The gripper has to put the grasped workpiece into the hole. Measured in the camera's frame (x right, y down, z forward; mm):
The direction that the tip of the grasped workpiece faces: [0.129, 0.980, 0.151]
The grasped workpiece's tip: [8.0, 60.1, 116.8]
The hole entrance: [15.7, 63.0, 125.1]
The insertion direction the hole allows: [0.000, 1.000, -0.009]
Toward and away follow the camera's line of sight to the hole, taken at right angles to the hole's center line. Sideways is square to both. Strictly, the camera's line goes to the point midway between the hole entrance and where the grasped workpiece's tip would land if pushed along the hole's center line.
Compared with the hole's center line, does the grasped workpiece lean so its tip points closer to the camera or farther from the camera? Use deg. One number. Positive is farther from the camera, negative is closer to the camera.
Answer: 10
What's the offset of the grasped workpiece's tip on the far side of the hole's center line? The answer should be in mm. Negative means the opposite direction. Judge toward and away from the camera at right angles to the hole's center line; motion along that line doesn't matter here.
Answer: -9.0
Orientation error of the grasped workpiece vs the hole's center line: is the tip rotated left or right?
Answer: Right
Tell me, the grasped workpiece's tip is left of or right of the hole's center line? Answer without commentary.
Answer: Left
